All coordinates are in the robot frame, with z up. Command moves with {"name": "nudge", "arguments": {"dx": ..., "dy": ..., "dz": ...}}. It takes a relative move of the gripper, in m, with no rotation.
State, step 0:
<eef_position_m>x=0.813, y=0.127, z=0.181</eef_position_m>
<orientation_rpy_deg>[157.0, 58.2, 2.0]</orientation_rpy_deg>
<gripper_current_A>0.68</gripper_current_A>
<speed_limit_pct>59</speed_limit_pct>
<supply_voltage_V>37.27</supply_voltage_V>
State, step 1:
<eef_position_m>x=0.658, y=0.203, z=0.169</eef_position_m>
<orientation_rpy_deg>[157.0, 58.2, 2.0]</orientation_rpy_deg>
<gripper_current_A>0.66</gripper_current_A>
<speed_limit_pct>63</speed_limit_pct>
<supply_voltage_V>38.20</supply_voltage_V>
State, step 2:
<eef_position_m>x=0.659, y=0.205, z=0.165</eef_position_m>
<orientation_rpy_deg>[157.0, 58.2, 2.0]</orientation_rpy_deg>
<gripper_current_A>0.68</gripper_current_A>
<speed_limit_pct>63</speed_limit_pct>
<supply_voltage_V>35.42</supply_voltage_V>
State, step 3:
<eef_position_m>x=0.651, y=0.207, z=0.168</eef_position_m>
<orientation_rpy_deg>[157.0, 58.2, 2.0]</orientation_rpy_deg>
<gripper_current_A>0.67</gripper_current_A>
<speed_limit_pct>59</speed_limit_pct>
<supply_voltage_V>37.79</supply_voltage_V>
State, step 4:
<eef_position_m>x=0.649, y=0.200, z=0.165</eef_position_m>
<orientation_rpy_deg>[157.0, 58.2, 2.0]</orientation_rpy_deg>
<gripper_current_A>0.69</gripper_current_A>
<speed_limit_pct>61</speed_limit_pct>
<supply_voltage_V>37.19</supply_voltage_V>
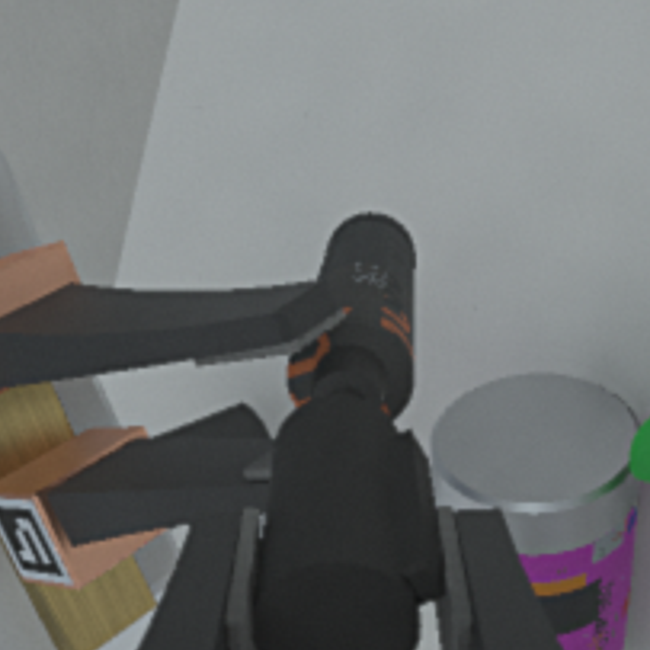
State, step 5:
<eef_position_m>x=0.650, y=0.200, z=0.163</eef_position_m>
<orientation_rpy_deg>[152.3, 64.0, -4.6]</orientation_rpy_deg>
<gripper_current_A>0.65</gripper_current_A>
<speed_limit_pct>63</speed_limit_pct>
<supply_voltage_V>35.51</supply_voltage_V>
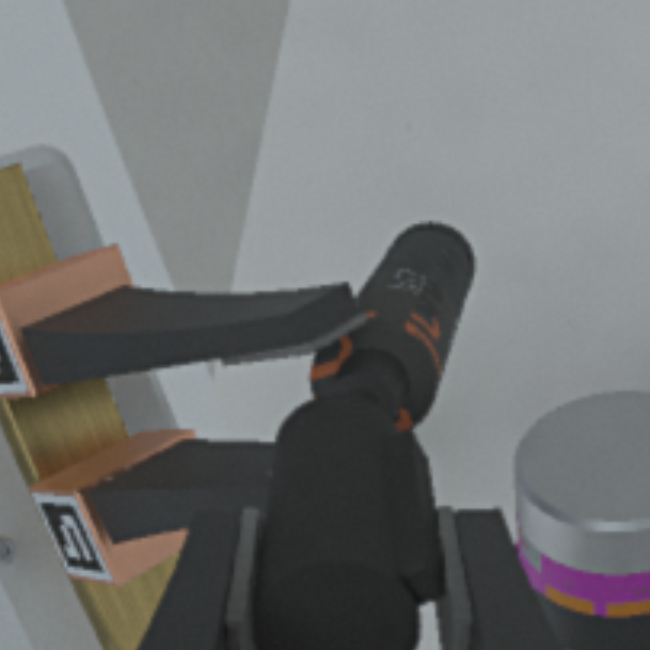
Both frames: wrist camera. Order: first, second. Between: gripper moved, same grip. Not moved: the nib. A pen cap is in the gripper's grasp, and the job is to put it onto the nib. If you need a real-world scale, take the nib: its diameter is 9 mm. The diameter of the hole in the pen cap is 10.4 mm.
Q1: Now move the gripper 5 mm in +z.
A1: {"name": "nudge", "arguments": {"dx": 0.000, "dy": 0.000, "dz": 0.005}}
